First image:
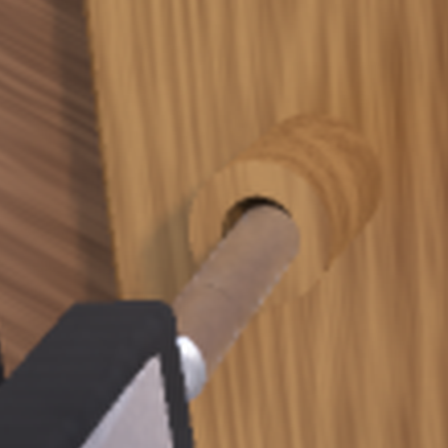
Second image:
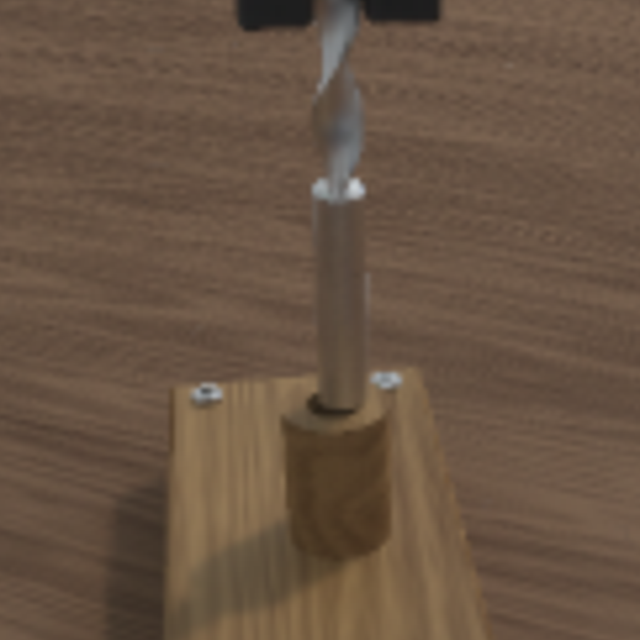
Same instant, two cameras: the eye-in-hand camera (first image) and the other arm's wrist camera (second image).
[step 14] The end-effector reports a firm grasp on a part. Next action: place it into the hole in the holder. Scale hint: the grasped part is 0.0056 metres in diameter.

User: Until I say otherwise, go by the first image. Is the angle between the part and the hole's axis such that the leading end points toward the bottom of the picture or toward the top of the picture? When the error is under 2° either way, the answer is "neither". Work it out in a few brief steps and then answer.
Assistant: Leading end at [269, 235]
20 mm back along its center line: [198, 330]
If it were straight, that would be at [193, 311]
The difference has a component of 19.7 px toward the bottom of the picture
At about 12.85 px/mm, that's 19.7 / 12.85 = 1.5 mm
Its back end leans asin(1.5 / 20) = 4° that way, so its leading end points toward the top of the picture
Answer: Up
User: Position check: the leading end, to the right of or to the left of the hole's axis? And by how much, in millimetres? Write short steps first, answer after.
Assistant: Leading end at [269, 235], hole at [259, 234]
Gap along the axis ≈ 0.3 mm
Pushed straight in, it lands at [270, 234]
Its miss has a component of 11.7 px to the right
Scale that way ≈ 11.3 px/mm
Offset = 11.7 / 11.3 = 1.0 mm
Answer: Right, 1.0 mm
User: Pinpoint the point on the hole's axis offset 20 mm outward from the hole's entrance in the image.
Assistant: [182, 309]
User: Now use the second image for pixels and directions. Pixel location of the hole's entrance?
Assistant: [334, 403]
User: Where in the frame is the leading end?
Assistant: [343, 400]
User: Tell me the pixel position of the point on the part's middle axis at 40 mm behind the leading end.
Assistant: [336, 74]
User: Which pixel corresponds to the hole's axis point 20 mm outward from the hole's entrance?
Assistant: [327, 245]
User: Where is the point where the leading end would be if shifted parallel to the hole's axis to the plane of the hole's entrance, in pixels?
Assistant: [343, 402]
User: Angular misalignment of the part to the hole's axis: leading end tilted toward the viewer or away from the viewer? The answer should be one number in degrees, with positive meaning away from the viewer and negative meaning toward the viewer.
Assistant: 4
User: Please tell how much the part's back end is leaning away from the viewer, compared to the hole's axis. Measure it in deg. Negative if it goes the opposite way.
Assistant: -4
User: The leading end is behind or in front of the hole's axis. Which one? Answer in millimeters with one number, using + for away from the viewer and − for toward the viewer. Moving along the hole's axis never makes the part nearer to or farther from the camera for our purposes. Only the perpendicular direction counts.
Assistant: 0.0
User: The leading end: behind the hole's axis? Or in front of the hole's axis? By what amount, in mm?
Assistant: 0.0 mm
